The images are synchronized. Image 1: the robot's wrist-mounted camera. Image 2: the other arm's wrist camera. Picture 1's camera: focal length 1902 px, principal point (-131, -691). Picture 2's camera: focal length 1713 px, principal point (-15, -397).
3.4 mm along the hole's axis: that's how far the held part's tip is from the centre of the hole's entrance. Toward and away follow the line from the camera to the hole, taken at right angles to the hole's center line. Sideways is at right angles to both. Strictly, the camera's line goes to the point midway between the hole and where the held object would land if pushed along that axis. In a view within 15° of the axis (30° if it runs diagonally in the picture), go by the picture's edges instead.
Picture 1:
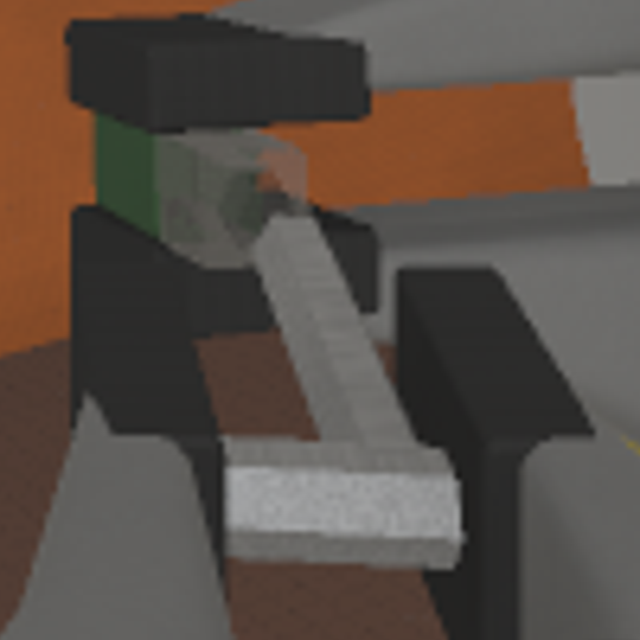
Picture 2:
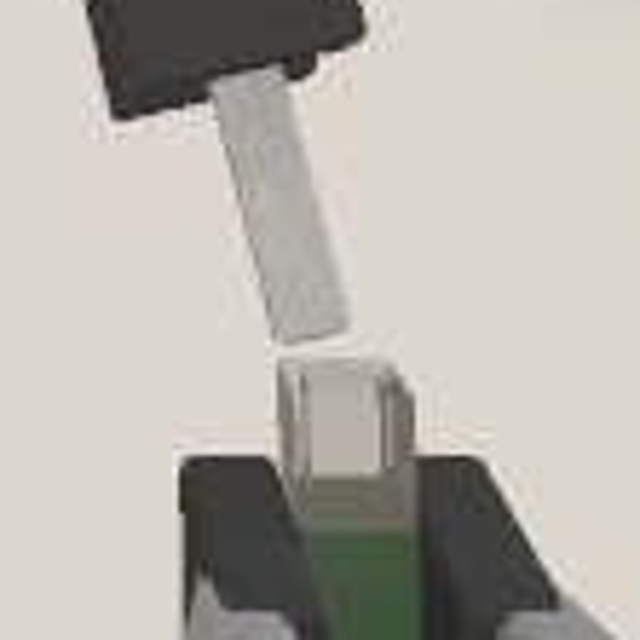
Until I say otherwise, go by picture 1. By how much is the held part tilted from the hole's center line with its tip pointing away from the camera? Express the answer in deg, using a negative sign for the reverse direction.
9
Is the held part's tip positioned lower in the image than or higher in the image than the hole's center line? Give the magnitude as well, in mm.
lower, 1.5 mm
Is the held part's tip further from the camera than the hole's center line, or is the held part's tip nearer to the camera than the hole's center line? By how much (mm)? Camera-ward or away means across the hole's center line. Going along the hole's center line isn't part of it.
further, 2.2 mm
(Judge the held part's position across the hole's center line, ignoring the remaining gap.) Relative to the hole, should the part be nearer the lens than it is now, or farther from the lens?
Nearer
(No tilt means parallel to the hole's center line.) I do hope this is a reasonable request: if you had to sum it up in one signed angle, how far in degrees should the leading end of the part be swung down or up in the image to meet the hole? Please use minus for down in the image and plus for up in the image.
-18°
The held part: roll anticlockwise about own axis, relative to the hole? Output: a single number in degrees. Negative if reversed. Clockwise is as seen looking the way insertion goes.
-1
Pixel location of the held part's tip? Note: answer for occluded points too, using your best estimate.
(290, 249)
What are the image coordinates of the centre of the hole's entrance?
(255, 208)
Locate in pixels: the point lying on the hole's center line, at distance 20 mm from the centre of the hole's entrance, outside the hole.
(379, 270)
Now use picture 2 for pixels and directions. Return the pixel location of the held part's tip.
(314, 337)
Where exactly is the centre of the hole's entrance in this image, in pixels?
(343, 379)
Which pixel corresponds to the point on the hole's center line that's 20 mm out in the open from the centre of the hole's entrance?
(337, 103)
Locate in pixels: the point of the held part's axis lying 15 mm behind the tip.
(258, 129)
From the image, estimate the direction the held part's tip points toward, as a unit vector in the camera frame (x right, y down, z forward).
[0.21, 0.91, -0.36]
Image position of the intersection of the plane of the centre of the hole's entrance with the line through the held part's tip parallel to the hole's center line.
(315, 385)
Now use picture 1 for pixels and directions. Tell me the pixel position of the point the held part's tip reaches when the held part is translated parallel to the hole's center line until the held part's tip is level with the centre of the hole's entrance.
(271, 238)
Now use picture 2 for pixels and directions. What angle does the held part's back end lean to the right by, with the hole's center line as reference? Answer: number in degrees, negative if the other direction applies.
-15
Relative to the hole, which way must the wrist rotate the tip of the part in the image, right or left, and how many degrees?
Left, 15 degrees
